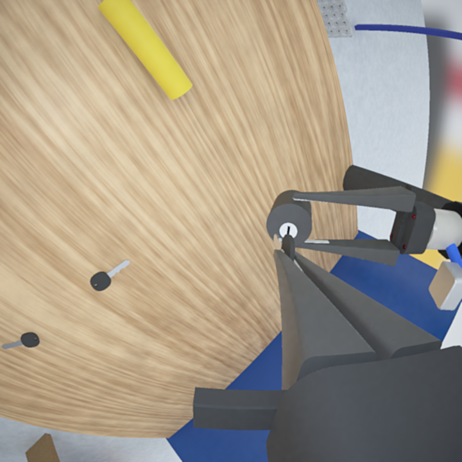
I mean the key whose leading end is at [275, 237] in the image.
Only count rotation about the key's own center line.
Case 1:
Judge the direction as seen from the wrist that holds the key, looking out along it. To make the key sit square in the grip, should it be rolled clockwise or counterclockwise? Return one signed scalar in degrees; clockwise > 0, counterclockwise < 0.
0
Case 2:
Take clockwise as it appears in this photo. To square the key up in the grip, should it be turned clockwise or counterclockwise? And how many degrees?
0°
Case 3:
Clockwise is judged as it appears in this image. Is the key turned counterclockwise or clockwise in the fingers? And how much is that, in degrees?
0°
